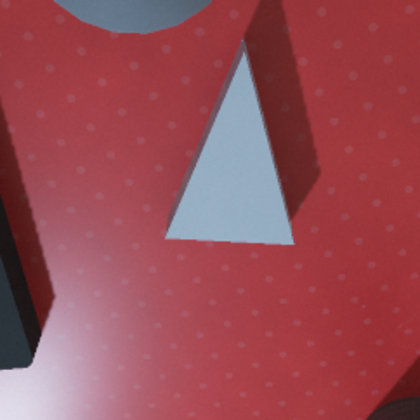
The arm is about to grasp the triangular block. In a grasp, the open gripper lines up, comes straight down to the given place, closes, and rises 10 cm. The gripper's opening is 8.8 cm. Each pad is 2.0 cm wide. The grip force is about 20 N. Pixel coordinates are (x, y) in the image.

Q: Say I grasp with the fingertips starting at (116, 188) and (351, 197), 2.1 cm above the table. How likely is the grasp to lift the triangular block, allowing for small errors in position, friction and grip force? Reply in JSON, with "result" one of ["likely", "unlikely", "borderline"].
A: {"result": "unlikely"}
